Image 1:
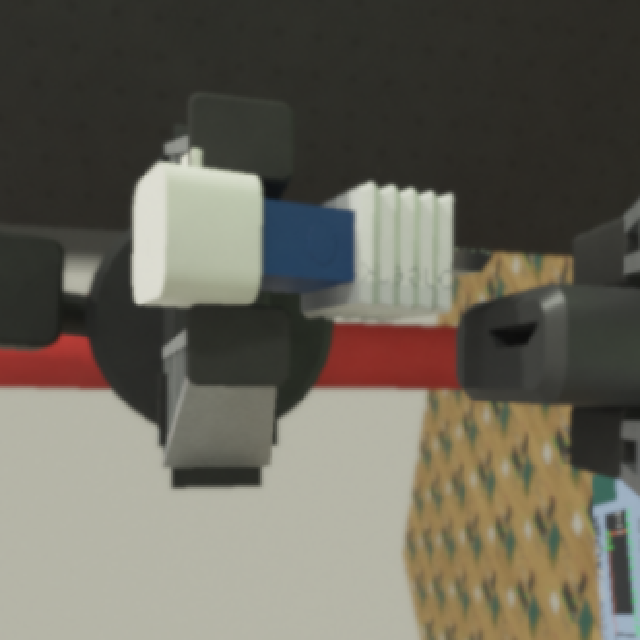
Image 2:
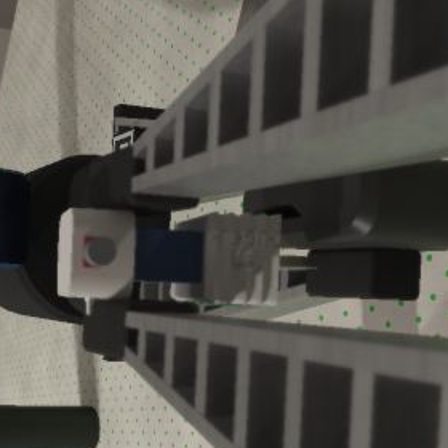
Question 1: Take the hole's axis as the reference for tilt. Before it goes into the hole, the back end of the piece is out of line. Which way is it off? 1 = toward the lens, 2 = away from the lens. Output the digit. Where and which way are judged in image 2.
2
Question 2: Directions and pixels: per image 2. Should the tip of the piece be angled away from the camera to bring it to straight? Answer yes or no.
yes
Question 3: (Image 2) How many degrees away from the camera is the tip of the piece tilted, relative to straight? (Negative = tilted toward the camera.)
-11°
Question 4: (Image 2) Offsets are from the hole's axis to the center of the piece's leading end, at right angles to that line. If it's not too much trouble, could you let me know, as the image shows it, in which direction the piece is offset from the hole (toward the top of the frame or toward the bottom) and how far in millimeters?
Toward the bottom of the frame, 10.0 mm
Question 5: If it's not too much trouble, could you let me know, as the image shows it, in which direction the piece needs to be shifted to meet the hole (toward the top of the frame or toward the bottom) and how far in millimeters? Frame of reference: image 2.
Toward the top of the frame, 10.0 mm
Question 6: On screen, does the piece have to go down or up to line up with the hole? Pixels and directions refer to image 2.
Up
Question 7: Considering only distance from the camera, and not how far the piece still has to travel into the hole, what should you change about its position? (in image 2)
Move it farther from the camera
